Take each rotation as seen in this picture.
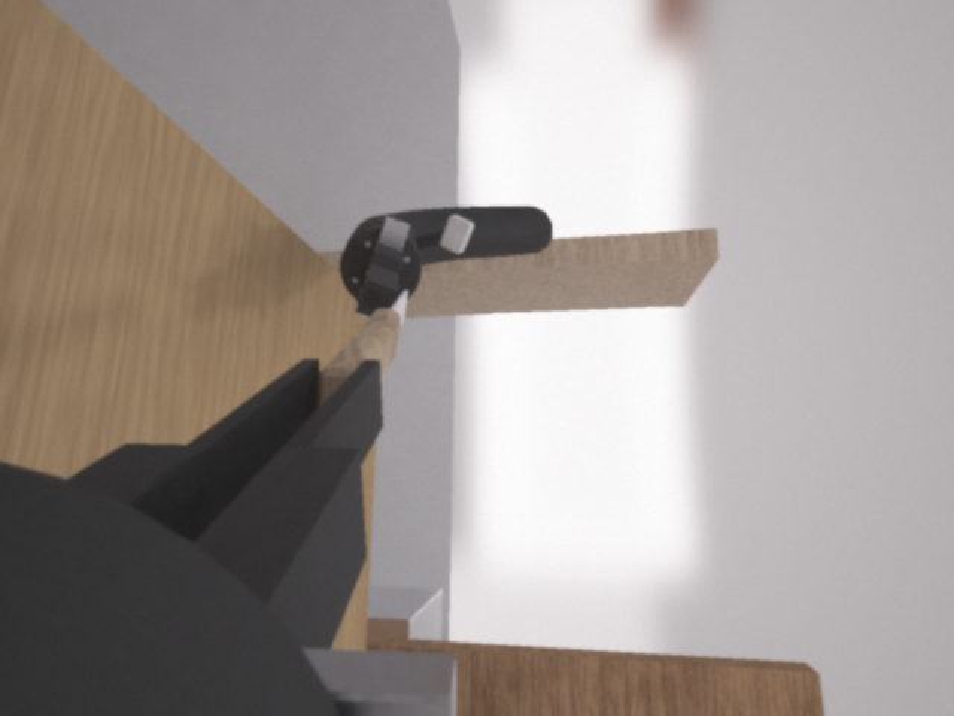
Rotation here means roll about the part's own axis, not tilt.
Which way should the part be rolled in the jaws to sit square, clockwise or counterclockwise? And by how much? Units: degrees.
counterclockwise, 10°

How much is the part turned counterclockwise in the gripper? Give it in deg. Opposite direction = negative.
-10
